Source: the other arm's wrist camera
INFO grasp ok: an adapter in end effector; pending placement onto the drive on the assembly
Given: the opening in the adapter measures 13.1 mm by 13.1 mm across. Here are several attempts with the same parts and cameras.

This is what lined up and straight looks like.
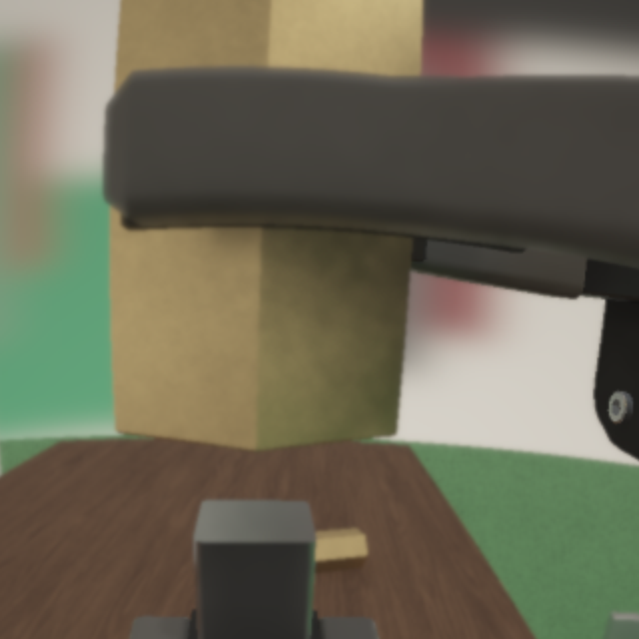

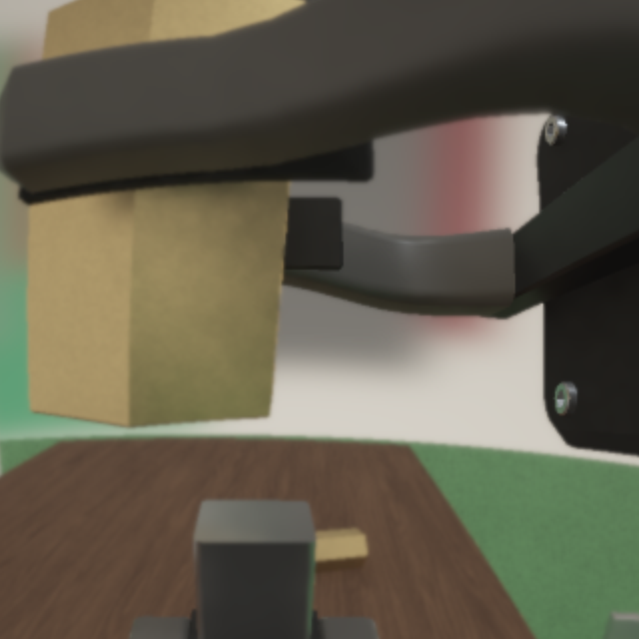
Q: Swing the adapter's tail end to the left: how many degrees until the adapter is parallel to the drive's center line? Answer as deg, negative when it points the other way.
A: +2

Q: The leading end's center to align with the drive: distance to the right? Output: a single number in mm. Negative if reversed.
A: +10.7

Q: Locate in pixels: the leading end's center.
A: (159, 400)

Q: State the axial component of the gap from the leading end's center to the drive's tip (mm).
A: 11.8 mm

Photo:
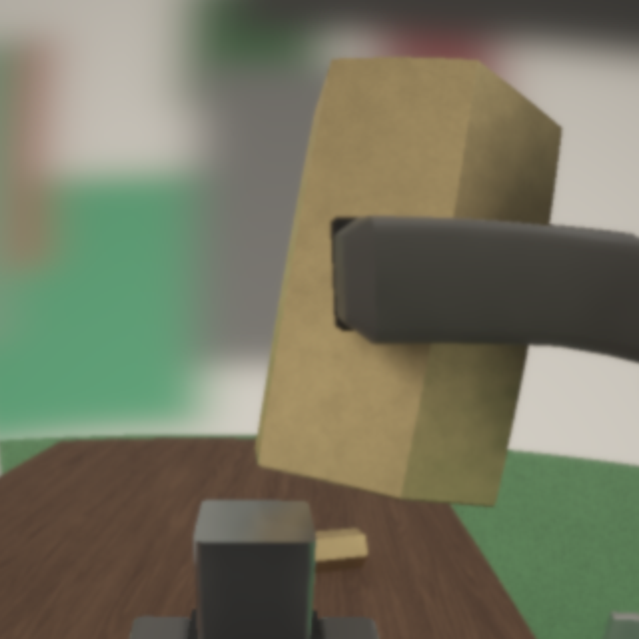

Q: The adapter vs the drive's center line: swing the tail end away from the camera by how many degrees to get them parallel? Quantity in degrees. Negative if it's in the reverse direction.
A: -9

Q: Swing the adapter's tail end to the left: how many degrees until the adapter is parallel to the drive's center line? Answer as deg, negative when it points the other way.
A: +7

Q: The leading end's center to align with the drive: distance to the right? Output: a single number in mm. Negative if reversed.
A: -12.5

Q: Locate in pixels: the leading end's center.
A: (367, 475)

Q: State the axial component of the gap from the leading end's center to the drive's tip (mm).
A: 3.8 mm

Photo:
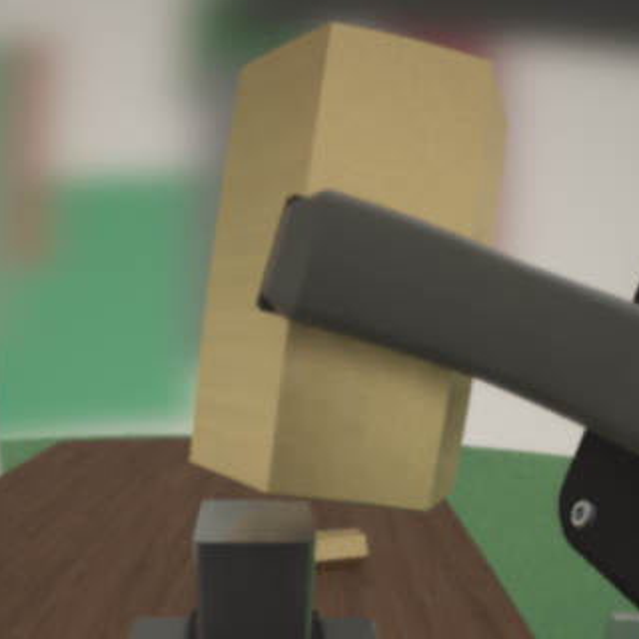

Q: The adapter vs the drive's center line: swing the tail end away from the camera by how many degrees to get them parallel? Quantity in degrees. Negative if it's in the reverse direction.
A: -7

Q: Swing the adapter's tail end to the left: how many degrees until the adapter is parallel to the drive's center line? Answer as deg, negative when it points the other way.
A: +5

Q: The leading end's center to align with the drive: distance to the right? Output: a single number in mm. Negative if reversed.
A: -7.8

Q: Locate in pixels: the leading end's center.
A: (326, 477)

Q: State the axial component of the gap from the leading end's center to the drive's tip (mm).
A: 4.3 mm

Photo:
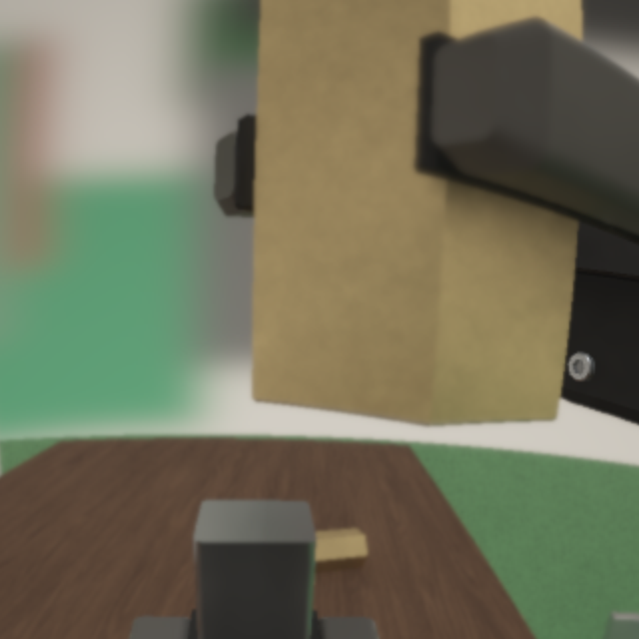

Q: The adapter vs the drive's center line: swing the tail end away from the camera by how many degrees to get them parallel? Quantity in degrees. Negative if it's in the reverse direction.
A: 0

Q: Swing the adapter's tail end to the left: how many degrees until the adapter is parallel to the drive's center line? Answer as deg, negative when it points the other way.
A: -1

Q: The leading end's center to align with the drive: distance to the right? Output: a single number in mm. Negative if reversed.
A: -13.8

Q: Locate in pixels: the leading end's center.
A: (397, 393)

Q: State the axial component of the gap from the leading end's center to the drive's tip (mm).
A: 15.6 mm

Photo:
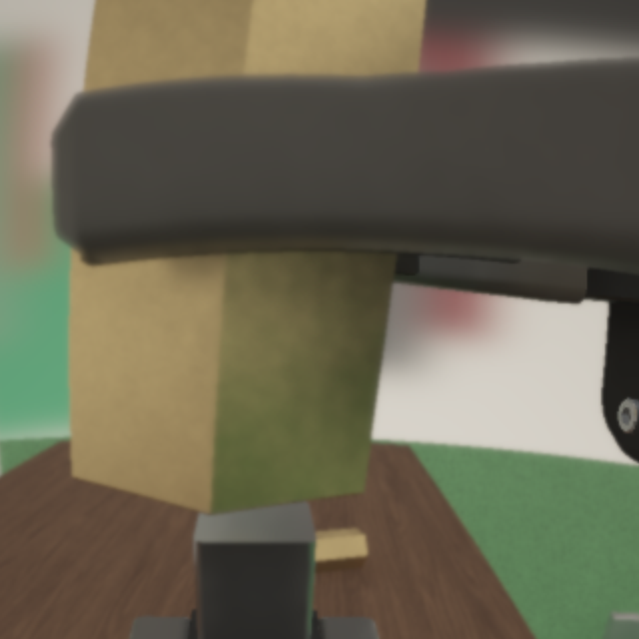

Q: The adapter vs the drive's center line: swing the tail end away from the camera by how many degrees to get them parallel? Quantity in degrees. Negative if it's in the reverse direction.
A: +2

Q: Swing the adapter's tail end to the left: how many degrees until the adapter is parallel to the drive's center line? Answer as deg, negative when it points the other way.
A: +3

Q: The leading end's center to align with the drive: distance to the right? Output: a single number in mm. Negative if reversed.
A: +3.6

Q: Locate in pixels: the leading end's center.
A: (221, 459)

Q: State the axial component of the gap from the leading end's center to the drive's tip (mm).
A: 7.9 mm
